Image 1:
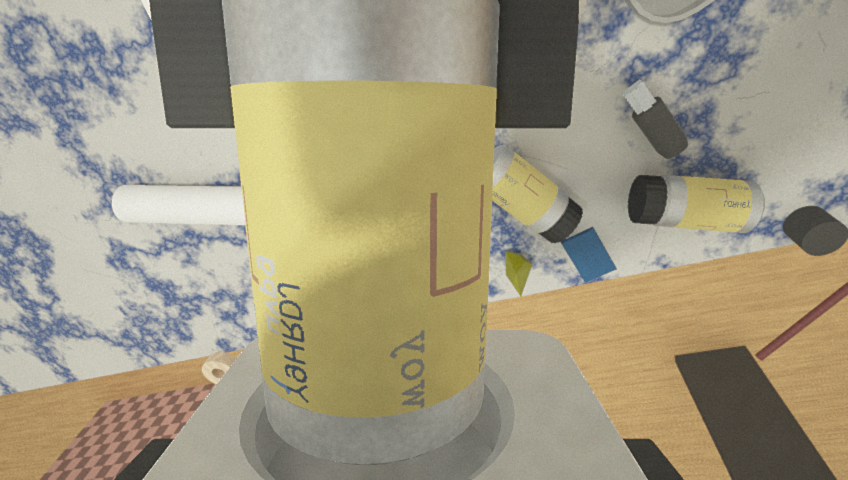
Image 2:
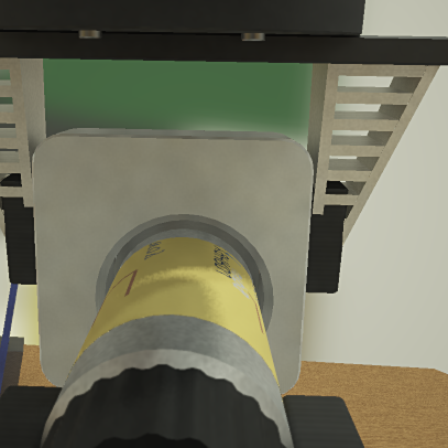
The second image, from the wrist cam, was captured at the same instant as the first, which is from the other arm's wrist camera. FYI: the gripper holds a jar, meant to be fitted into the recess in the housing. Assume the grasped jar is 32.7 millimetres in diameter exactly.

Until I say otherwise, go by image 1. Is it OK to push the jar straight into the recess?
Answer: Not yet. Move the jar 2.9 mm away from the viewer. Then guide it straight in.
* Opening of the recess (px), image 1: (380, 399)
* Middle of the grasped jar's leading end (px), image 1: (377, 396)
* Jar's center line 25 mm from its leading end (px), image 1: (372, 242)
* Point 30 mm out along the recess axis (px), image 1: (375, 219)
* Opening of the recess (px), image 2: (183, 300)
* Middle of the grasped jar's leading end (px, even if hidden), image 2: (184, 293)
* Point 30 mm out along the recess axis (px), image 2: (177, 370)
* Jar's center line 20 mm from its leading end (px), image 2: (180, 334)
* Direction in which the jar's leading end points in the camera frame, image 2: [0.03, -0.19, 0.98]
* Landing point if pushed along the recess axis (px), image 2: (184, 289)
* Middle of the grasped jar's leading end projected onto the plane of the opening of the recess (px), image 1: (377, 410)
